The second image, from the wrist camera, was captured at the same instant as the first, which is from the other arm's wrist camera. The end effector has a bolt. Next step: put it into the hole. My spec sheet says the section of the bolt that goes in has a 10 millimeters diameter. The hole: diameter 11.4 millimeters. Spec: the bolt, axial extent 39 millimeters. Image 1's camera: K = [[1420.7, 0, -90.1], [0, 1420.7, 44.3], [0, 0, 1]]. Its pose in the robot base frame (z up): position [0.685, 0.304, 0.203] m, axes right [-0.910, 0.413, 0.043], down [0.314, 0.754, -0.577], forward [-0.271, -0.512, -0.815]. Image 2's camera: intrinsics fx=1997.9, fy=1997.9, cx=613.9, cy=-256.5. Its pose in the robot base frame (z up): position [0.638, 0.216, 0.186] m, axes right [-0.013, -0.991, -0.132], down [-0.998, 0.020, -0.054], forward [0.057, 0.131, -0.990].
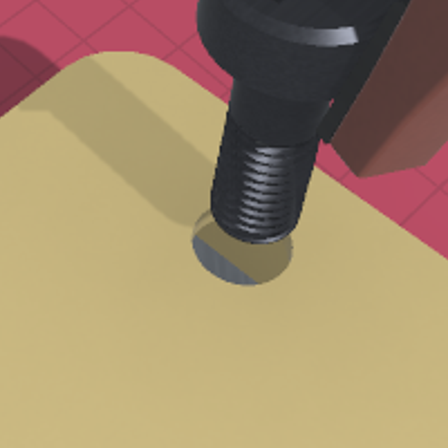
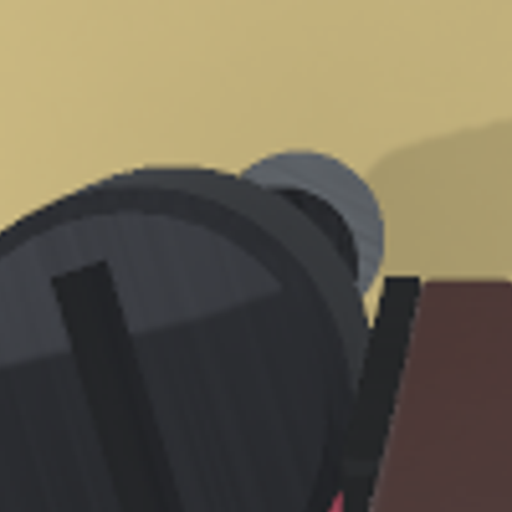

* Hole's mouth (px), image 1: (242, 242)
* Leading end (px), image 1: (253, 209)
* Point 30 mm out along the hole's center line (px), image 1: (280, 73)
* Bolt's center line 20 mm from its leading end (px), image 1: (280, 95)
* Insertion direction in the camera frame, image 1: [0.05, 0.66, 0.75]
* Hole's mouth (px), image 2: (297, 239)
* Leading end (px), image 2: (281, 264)
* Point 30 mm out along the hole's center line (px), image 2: (201, 328)
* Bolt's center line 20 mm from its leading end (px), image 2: (216, 328)
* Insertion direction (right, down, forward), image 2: [0.00, 0.10, 1.00]
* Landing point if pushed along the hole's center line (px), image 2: (297, 249)
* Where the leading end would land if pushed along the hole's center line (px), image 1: (246, 240)

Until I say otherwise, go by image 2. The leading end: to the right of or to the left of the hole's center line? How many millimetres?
0 mm

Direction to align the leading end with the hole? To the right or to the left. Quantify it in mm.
0 mm

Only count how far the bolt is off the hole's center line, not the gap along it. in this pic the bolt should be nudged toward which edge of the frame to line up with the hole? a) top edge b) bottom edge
a

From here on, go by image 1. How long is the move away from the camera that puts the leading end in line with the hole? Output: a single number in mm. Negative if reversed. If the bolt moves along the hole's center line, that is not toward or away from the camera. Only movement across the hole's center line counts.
0

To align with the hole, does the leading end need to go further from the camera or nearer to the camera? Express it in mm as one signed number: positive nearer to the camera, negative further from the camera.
0
